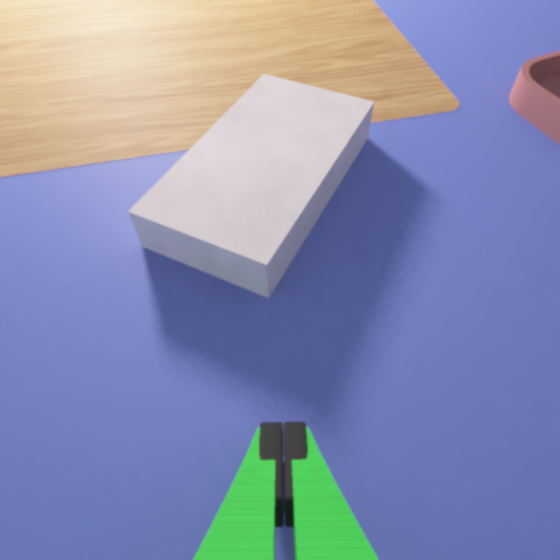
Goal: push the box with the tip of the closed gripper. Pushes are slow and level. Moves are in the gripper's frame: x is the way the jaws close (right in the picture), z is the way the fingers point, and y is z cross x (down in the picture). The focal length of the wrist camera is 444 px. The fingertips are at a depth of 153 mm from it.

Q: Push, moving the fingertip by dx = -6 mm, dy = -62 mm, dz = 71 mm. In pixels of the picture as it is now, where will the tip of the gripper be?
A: (267, 232)

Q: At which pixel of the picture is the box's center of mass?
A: (265, 169)

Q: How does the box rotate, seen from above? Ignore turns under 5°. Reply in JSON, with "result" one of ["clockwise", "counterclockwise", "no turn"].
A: {"result": "no turn"}

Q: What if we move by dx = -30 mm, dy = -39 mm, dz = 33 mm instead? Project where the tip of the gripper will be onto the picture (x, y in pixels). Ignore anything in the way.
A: (205, 299)

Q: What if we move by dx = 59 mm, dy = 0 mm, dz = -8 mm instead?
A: (464, 444)

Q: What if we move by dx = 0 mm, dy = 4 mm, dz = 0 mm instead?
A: (284, 444)
